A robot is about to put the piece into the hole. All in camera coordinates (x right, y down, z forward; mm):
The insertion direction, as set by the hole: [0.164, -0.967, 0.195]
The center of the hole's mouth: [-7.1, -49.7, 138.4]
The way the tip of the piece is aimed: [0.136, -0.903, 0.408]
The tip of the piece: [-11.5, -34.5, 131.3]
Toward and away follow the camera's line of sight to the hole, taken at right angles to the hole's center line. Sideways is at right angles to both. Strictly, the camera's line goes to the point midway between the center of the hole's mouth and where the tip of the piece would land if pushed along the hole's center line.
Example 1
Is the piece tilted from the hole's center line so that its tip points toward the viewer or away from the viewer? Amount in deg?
Away, 12.9°
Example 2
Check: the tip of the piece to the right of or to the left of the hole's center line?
Left
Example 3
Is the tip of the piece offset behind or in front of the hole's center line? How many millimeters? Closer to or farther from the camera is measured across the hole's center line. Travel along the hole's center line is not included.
In front, 3.6 mm
